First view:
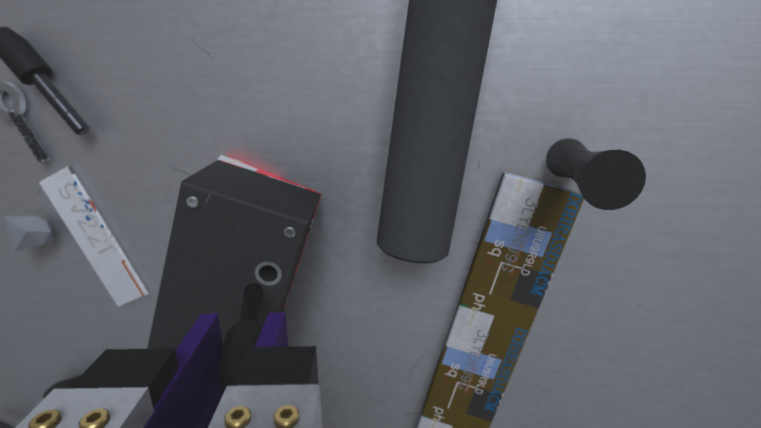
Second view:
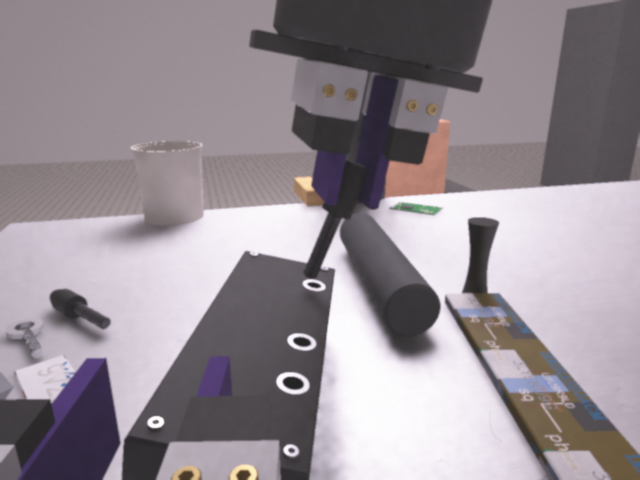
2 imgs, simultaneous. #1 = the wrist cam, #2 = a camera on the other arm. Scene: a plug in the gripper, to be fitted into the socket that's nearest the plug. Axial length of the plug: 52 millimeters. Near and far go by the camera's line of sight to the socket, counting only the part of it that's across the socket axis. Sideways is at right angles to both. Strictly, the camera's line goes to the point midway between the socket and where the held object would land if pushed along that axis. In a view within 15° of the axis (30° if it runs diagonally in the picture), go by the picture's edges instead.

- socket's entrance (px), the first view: x=268, y=273
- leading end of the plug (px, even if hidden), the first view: x=253, y=289
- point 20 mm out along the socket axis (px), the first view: x=253, y=302
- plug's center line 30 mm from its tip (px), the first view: x=247, y=339
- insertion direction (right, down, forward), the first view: [-0.02, -0.33, 0.94]
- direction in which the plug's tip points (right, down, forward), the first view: [-0.23, -0.31, 0.92]
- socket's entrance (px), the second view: x=314, y=285
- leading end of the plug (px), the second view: x=309, y=276
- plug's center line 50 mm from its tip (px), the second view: x=355, y=167
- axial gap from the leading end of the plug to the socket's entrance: 6 mm
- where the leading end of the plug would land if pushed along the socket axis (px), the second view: x=306, y=288
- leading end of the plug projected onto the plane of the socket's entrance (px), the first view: x=257, y=281

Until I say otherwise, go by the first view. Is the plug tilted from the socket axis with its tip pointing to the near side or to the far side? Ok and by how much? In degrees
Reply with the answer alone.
far side, 7 degrees

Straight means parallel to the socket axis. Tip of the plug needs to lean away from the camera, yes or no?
No

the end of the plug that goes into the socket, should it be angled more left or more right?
right

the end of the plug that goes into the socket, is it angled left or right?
left

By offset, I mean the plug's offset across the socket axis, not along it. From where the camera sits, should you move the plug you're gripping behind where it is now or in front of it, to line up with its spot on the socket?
In front

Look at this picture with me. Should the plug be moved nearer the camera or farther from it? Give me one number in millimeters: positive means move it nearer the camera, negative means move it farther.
+5 mm
